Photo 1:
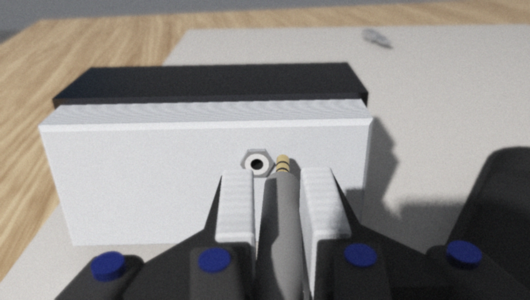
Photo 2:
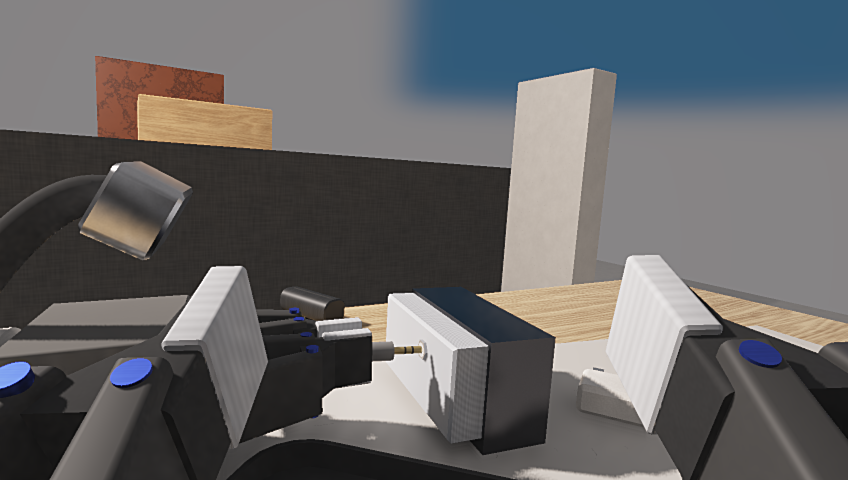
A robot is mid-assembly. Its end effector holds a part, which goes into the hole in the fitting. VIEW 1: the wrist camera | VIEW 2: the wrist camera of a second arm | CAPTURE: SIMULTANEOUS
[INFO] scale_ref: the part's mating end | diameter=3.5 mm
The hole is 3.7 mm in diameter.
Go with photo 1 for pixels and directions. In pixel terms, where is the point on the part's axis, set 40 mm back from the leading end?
x=279, y=260

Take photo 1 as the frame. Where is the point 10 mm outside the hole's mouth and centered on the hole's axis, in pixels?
x=257, y=183

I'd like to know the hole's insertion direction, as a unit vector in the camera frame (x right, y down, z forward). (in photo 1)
[-0.02, -0.46, 0.89]

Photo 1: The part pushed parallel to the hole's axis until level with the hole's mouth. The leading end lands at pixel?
x=282, y=154

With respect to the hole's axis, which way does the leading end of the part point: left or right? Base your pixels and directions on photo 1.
Right

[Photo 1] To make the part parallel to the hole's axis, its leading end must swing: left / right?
Left

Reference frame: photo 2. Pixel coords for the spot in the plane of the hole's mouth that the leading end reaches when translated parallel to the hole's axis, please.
x=427, y=348

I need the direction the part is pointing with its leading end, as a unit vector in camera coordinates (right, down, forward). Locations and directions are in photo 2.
[0.95, 0.02, 0.31]

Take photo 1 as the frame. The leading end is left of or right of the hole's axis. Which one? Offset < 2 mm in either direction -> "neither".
Right

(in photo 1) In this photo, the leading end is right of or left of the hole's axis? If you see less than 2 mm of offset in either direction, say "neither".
Right

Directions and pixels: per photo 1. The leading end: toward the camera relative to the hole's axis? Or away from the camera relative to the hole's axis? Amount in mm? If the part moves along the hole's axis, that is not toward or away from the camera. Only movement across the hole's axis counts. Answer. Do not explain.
Toward, 2.7 mm

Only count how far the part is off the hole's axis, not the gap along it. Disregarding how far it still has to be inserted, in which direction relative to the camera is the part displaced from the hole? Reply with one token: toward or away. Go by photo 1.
toward

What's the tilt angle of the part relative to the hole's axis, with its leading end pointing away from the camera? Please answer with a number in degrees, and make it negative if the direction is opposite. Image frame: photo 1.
1

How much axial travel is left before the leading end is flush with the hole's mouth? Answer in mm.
2.7 mm

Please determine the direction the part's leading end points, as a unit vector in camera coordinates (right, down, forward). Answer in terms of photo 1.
[0.05, -0.46, 0.89]

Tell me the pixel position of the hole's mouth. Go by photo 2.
x=421, y=349

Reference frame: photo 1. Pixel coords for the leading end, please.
x=282, y=159

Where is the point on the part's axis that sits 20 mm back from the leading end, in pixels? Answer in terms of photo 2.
x=379, y=351

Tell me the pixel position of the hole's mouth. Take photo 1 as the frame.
x=256, y=164

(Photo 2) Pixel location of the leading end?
x=421, y=349
